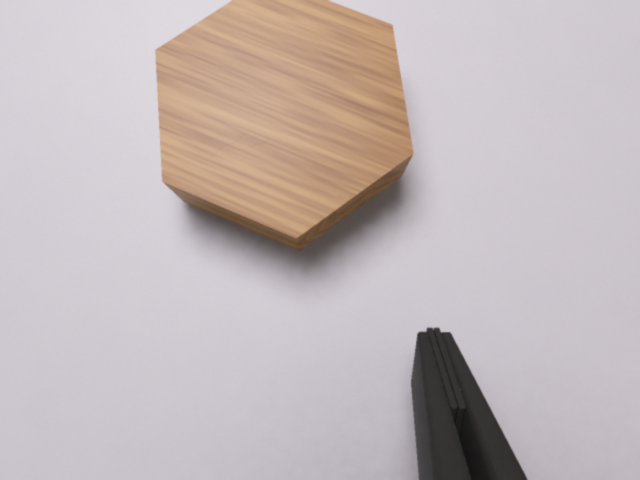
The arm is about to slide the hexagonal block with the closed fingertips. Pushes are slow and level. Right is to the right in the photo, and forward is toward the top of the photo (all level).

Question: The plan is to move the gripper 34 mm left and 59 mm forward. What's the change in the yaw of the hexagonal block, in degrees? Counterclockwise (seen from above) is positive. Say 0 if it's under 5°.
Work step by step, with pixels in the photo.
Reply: The push goes from (428, 353) to (284, 112).
In the photo, it goes mostly up.
The center of mass is at (284, 116).
The push's line passes through the center of mass.
Pushing up, through the center of mass, slides it with almost no turn.
Answer: 0

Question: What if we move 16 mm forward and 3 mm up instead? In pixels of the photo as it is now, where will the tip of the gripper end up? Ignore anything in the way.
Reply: (428, 282)

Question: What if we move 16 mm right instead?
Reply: (501, 353)

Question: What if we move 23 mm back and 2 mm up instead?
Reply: (435, 465)

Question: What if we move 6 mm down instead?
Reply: (422, 352)
